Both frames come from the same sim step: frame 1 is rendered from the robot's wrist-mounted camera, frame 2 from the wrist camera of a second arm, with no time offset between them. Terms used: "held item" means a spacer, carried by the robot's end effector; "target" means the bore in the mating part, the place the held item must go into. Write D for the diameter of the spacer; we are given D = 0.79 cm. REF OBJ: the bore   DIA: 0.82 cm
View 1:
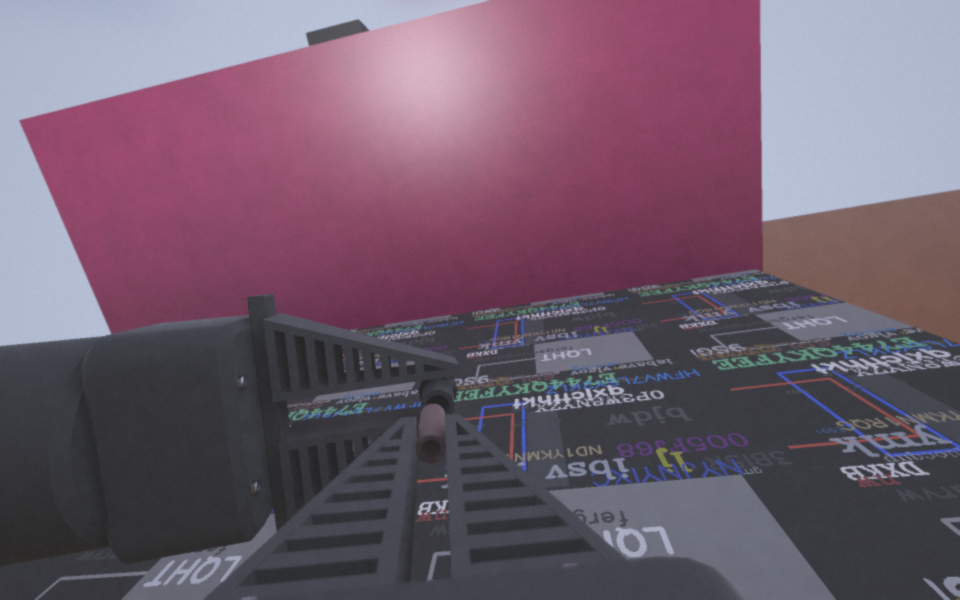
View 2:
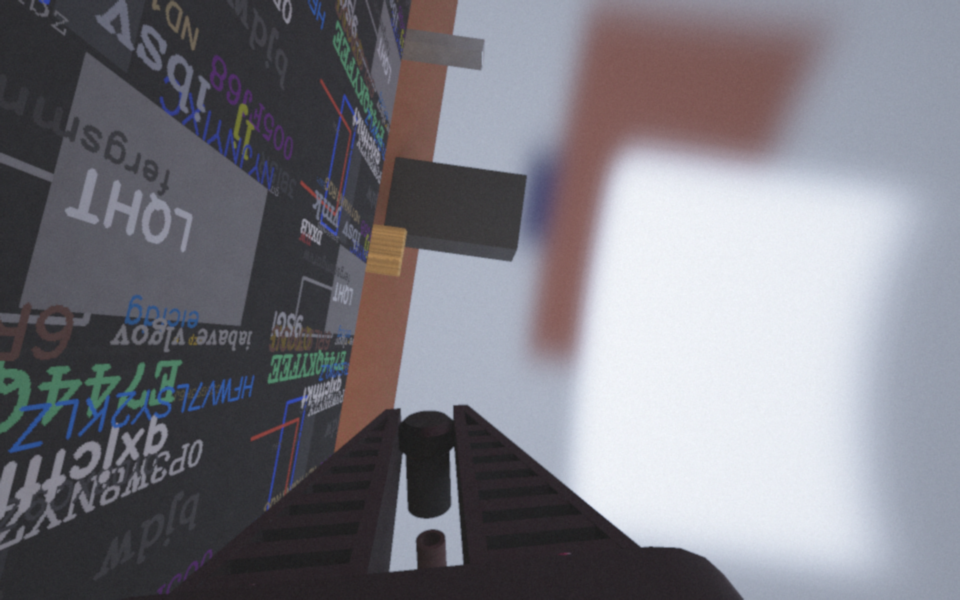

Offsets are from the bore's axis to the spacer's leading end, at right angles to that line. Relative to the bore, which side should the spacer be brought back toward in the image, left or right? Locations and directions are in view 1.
Right
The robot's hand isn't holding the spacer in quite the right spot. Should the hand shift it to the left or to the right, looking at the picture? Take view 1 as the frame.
It should shift it to the right.
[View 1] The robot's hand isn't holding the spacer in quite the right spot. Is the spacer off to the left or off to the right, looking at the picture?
It's off to the left.
